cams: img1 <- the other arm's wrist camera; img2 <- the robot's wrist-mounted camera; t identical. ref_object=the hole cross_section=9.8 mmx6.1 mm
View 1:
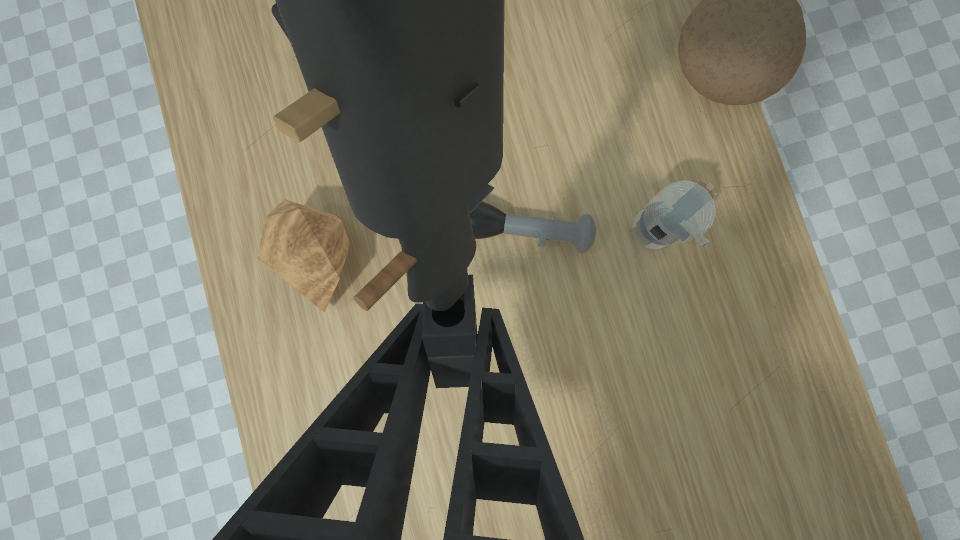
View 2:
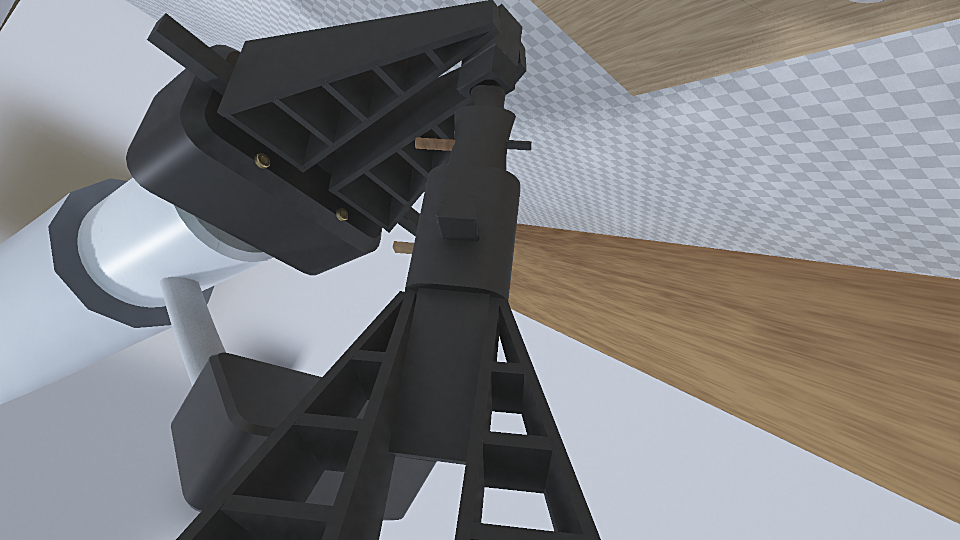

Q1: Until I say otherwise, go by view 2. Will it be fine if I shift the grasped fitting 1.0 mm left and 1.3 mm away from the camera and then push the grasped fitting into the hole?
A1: Not yet. Roll the grasped fitting 39 degrees counterclockwise, as seen from its tail end. Then make that move, and slide it straight in.
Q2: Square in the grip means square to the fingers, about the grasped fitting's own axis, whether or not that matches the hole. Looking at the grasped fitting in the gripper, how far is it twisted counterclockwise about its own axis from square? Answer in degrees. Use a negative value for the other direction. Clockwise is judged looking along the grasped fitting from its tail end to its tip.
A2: 0
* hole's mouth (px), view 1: (448, 303)
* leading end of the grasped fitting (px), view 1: (446, 291)
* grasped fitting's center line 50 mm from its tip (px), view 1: (405, 35)
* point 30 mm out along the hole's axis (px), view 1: (430, 192)
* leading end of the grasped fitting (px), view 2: (488, 93)
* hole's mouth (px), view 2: (485, 90)
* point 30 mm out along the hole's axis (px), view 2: (470, 180)
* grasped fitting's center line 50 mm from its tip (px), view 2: (462, 256)
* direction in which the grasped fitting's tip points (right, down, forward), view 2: [0.12, -0.90, 0.42]
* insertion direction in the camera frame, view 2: [0.12, -0.90, 0.42]
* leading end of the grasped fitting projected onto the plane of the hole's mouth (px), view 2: (489, 88)
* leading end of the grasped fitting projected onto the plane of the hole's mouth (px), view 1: (447, 296)
